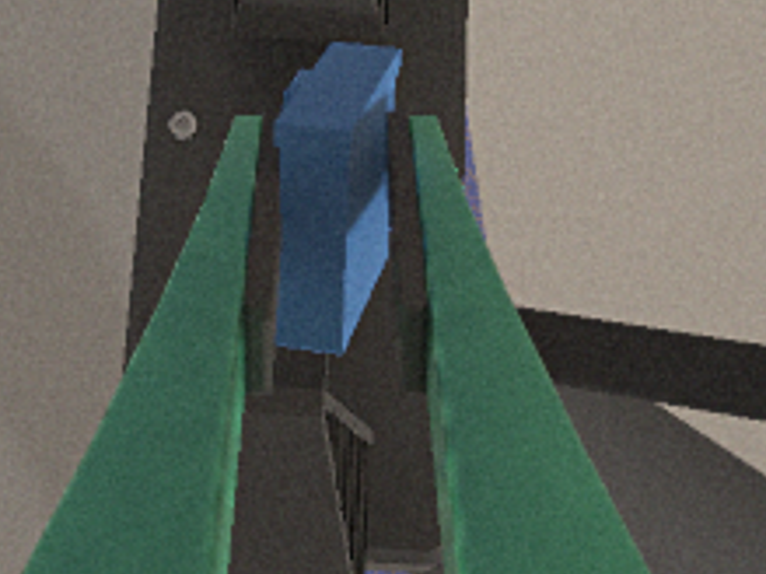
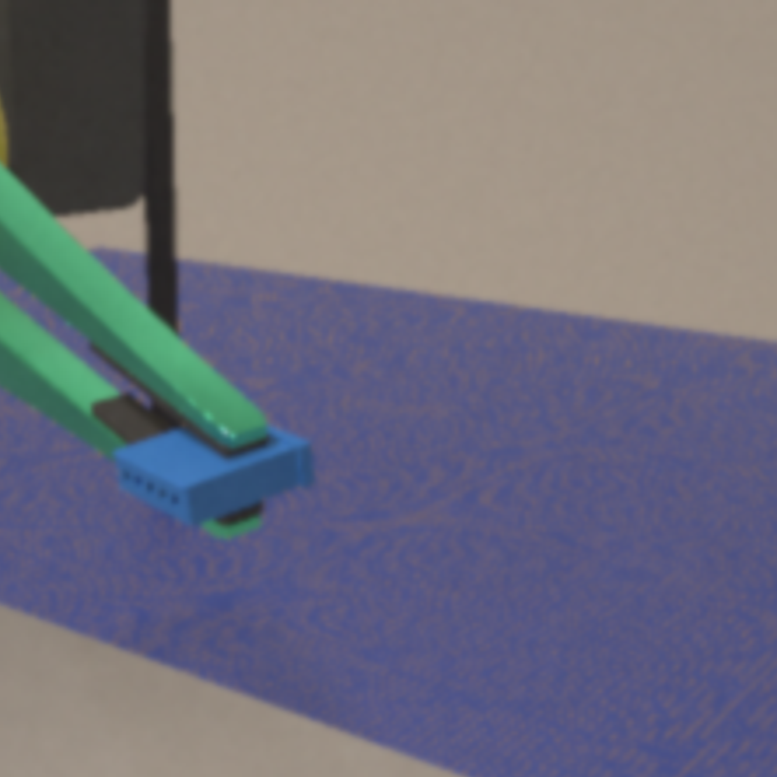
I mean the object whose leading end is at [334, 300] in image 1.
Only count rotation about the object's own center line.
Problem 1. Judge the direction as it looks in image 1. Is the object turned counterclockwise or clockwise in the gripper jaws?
Clockwise

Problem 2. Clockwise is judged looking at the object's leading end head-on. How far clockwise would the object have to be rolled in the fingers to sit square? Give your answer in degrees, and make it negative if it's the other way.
13.0

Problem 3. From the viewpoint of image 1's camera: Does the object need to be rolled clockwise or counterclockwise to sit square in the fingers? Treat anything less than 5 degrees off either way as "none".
Counterclockwise

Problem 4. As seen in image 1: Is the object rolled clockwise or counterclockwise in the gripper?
Clockwise
